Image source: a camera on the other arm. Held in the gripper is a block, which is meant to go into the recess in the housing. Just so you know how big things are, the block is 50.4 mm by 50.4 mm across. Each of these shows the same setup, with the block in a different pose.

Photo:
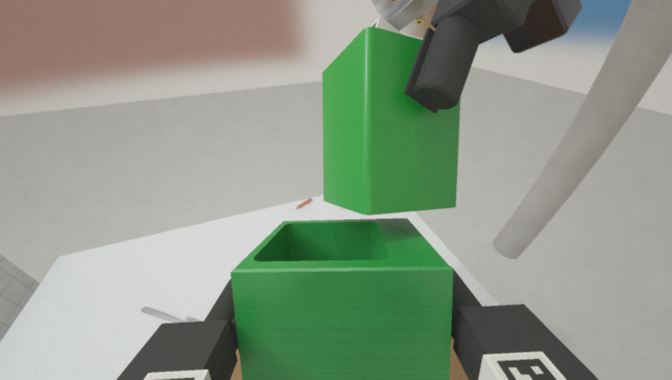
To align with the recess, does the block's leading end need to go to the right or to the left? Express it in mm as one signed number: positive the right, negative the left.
-29

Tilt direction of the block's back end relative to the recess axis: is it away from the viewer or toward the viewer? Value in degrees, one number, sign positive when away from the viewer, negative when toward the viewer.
3

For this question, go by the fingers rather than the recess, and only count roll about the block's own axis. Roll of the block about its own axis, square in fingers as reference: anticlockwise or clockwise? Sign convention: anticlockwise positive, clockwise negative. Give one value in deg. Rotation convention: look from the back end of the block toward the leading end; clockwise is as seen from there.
0
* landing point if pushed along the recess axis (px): [383, 226]
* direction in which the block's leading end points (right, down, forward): [0.00, 1.00, 0.10]
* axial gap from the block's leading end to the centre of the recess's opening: 12 mm

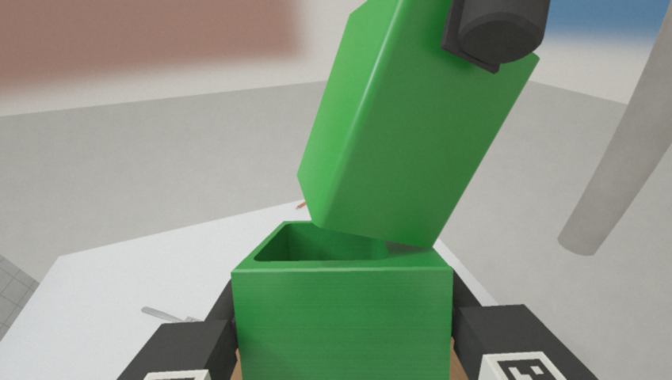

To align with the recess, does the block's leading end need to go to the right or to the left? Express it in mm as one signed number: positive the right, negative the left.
-15

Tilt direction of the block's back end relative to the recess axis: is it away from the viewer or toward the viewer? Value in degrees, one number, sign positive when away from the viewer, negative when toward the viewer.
-10

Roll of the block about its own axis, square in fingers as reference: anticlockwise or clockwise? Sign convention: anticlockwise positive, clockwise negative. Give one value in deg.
5
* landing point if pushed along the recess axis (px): [358, 240]
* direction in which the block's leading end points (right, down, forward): [-0.35, 0.89, 0.30]
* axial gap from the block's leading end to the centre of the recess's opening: 15 mm

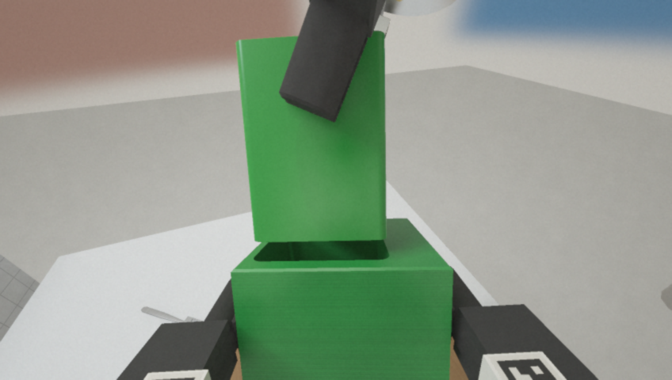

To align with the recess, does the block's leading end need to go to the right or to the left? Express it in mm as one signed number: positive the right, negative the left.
0

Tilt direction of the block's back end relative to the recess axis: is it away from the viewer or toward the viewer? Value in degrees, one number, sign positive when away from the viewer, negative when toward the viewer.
0

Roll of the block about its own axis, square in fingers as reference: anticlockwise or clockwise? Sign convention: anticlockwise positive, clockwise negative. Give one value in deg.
0
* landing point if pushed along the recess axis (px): [326, 237]
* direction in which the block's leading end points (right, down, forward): [0.04, 0.99, 0.15]
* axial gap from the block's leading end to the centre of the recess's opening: 7 mm
